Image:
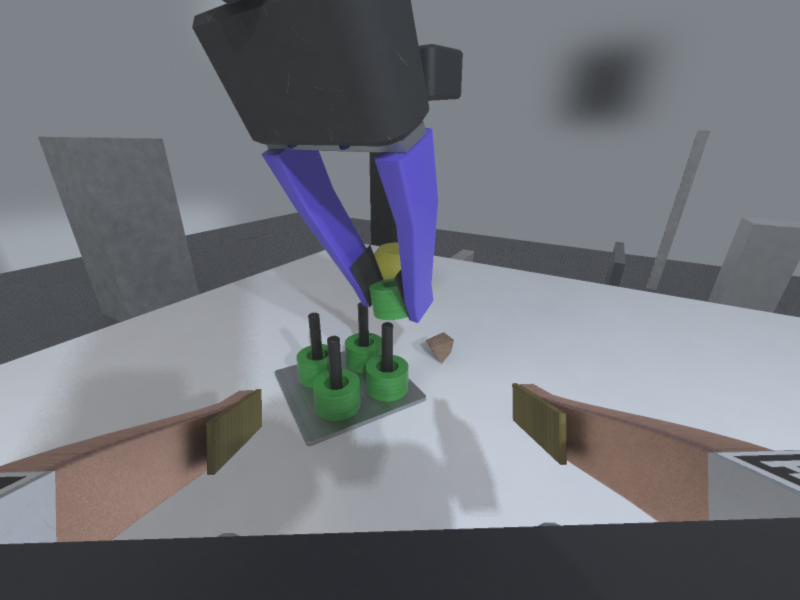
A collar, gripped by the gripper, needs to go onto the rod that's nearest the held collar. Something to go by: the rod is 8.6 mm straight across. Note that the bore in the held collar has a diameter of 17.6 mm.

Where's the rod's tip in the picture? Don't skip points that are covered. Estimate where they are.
(387, 324)
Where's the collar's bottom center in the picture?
(396, 311)
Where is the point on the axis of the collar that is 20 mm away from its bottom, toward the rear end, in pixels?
(392, 284)
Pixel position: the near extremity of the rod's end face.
(387, 326)
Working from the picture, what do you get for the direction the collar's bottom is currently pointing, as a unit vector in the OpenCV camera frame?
[0.13, 0.95, 0.29]
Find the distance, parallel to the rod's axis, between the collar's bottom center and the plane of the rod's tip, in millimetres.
10.9 mm
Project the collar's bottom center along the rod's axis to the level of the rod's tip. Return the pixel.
(396, 325)
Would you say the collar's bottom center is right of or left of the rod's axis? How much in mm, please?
right, 6.7 mm
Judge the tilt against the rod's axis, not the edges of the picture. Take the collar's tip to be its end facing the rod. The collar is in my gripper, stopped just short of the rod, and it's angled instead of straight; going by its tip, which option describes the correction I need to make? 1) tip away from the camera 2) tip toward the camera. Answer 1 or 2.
1
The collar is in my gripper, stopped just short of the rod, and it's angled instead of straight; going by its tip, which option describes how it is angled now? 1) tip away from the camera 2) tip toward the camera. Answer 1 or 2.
2
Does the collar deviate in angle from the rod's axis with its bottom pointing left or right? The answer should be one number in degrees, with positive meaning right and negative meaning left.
8
